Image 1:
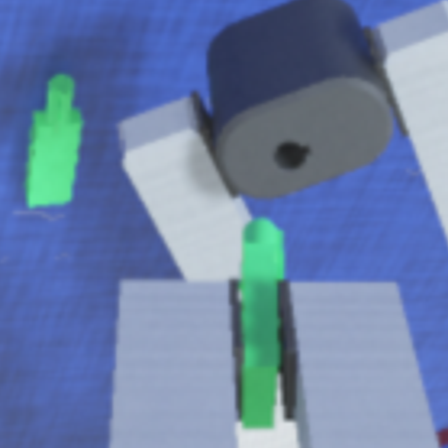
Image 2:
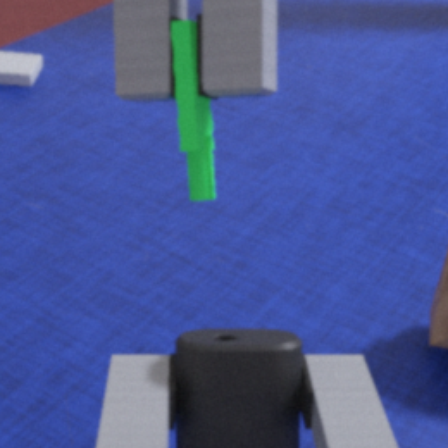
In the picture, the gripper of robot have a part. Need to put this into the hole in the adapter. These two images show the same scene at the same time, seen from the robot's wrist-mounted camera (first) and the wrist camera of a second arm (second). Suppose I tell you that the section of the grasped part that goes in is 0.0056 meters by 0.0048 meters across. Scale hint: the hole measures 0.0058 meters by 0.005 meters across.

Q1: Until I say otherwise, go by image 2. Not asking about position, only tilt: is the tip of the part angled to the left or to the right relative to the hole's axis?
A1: Right
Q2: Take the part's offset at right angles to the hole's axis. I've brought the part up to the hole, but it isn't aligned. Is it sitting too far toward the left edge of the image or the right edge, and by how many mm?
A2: The left edge, 5 mm
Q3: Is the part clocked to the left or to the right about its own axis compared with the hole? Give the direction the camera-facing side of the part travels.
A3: Left
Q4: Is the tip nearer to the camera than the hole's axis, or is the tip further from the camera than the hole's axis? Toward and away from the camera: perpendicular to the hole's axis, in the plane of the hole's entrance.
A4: Further
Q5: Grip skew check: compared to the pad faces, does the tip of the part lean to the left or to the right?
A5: Right
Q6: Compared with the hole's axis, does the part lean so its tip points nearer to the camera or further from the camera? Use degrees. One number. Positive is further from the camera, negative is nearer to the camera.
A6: -1.1
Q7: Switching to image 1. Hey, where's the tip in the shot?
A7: (258, 233)
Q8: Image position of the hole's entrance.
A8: (289, 156)
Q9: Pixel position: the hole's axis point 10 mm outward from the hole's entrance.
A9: (295, 187)
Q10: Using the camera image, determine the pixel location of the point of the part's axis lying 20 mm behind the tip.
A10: (259, 314)
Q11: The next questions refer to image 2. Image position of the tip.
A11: (200, 199)
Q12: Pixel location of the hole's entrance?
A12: (224, 337)
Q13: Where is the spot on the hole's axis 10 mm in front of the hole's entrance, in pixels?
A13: (225, 293)
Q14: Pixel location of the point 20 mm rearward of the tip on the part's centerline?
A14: (194, 107)
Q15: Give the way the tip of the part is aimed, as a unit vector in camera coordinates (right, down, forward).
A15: [0.07, 0.98, 0.17]
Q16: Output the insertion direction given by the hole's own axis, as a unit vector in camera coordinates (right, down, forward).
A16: [0.00, 0.98, 0.19]
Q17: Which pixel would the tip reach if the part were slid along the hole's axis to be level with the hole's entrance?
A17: (200, 331)
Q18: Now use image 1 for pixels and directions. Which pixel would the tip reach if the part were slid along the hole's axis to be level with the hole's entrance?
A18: (244, 135)
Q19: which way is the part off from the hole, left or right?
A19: left
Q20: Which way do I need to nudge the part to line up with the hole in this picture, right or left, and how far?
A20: Right, 6 mm
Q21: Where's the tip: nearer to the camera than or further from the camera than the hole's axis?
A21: Nearer
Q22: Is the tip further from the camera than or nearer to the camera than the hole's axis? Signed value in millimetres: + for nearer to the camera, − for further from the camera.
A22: 5
